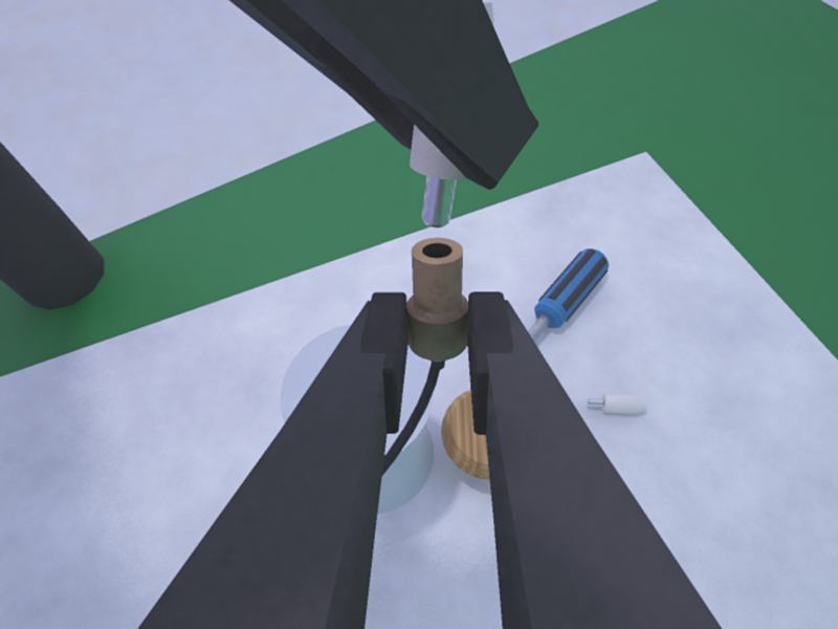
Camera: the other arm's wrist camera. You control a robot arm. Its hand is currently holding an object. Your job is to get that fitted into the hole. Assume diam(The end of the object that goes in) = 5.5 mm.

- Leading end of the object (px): (435, 223)
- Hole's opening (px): (437, 250)
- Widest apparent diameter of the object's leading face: 20 px
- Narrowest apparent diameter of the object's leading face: 8 px
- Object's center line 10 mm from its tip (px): (442, 173)
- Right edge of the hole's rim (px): (452, 250)
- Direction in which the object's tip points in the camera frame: [-0.11, 0.84, 0.53]
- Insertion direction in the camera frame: [0.03, 0.80, 0.60]
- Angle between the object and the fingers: 52 degrees
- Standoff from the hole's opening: 6.3 mm
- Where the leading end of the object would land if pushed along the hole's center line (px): (435, 252)
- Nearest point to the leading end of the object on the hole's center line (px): (436, 222)
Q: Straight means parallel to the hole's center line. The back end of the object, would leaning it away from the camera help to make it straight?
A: No
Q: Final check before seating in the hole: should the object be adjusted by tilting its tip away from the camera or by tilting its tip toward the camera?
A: It should be adjusted by tilting its tip 5° away from the camera.
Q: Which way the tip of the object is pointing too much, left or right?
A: It points too much to the left.
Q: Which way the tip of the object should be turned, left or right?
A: It should be turned to the right.
